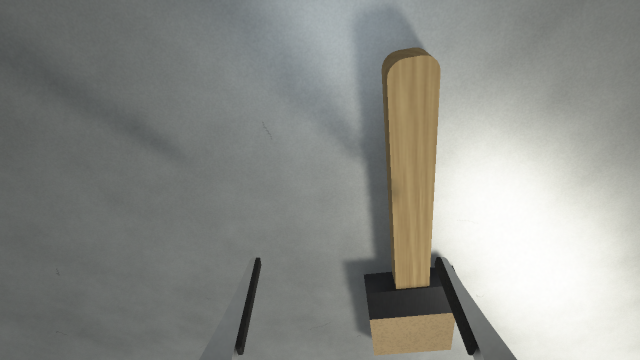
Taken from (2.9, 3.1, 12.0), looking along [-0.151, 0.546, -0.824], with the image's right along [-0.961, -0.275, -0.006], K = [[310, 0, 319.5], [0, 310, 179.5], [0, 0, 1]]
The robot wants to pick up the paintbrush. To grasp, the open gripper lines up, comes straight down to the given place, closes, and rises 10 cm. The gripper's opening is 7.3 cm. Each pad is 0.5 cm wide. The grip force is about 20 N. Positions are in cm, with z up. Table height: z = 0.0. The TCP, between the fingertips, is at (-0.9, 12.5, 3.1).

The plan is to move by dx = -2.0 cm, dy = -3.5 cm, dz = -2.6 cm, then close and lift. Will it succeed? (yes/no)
yes

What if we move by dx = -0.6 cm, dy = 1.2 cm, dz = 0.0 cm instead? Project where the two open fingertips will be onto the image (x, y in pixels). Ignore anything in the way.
(270, 281) and (434, 281)
